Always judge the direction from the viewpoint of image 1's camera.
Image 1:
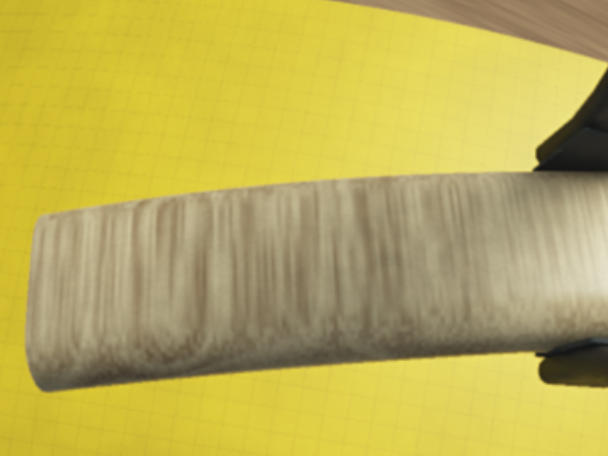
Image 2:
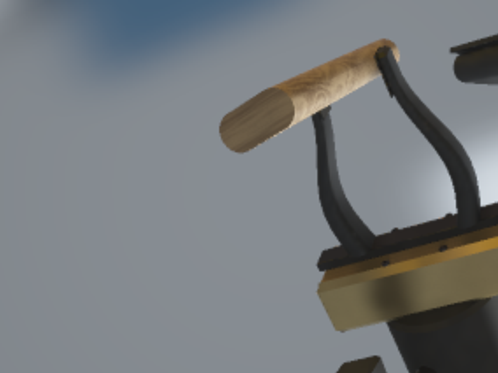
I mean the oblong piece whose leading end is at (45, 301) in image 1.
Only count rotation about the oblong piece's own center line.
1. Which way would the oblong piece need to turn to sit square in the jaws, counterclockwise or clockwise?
Counterclockwise
